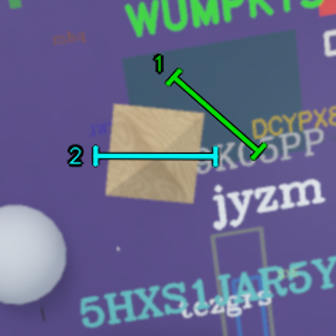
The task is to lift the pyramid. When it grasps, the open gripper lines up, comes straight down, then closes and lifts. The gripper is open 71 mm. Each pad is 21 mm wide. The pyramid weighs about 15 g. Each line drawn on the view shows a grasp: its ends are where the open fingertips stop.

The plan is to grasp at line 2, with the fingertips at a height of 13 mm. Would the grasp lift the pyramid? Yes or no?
No
